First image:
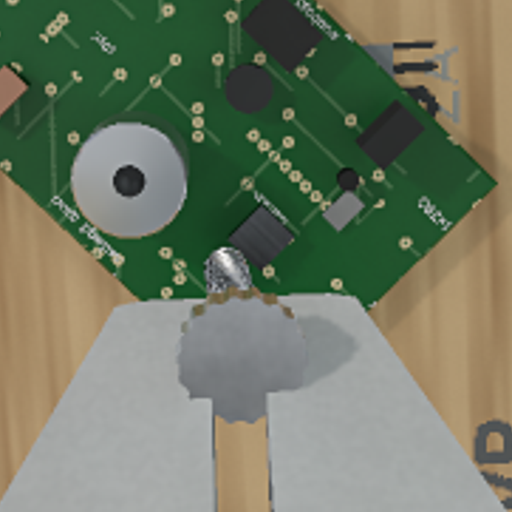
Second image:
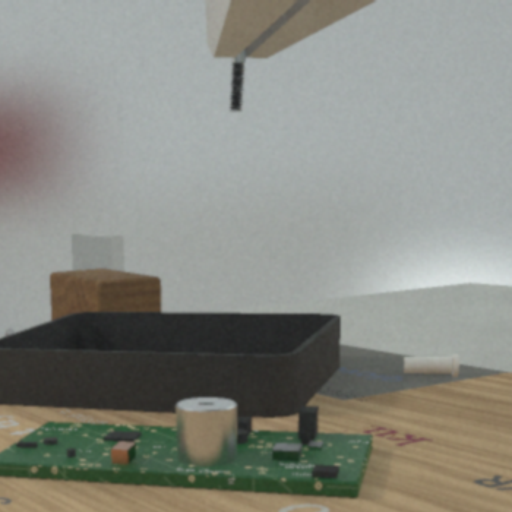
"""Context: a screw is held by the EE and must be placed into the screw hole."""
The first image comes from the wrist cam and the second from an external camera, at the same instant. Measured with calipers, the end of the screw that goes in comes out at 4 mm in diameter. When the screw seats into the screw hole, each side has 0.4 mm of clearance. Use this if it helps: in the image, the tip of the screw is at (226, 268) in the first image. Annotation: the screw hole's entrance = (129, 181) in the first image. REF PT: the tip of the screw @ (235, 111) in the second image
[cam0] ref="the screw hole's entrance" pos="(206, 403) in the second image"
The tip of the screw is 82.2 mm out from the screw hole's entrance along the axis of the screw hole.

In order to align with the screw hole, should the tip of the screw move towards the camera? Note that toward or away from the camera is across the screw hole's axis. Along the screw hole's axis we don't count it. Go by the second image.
Yes

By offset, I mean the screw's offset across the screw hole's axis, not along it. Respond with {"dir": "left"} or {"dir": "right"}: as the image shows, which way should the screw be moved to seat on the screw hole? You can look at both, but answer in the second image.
{"dir": "left"}
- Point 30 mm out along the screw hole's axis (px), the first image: (113, 220)
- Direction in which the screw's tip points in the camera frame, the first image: [-0.04, -0.19, 0.98]
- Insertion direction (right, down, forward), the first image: [0.01, -0.16, 0.99]
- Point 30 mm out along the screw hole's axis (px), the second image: (205, 301)
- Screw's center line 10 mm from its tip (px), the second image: (237, 74)
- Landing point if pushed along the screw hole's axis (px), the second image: (236, 394)
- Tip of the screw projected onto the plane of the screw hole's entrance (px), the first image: (223, 141)
